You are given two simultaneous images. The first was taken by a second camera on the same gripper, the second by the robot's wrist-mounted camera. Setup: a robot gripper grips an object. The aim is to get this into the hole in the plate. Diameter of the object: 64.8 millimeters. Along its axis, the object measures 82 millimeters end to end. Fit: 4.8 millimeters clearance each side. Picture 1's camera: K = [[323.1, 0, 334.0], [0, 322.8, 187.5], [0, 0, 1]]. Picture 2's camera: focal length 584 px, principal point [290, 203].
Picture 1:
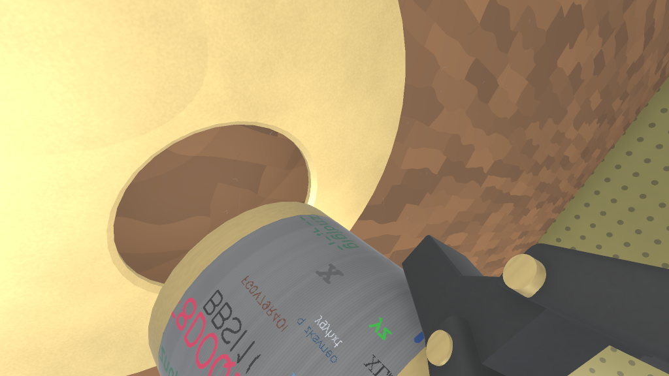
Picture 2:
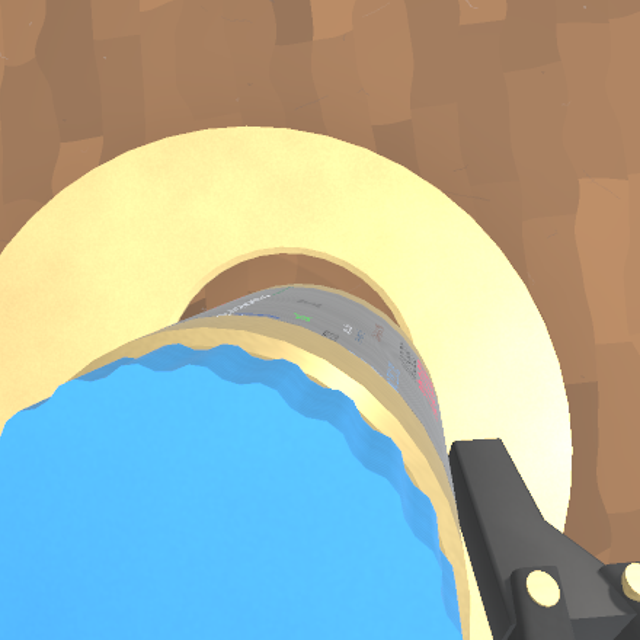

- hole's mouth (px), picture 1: [231, 218]
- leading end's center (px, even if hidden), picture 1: [257, 288]
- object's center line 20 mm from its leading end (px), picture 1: [293, 331]
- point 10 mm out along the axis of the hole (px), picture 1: [242, 234]
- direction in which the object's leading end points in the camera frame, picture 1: [-0.66, -0.41, 0.64]
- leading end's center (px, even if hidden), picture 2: [304, 416]
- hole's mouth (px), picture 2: [286, 379]
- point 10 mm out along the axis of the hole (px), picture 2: [283, 388]
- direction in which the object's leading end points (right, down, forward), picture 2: [0.20, 0.05, 0.98]
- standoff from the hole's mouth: 0.0306 m
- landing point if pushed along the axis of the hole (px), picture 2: [308, 383]
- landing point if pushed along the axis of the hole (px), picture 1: [222, 231]
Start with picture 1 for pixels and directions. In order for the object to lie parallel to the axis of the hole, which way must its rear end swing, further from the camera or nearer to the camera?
further
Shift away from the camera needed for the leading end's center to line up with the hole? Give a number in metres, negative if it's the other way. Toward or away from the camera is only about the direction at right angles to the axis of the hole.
-0.0034
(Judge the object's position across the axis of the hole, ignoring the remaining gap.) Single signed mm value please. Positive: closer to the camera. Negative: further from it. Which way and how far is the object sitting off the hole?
-3.4
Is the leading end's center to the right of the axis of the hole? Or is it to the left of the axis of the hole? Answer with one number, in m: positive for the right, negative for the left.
-0.0056
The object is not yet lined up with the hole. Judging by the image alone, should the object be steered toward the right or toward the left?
Toward the right
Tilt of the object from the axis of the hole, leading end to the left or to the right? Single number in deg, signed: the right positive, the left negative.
-6
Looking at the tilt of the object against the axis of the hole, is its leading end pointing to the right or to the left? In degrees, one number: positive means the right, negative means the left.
-6
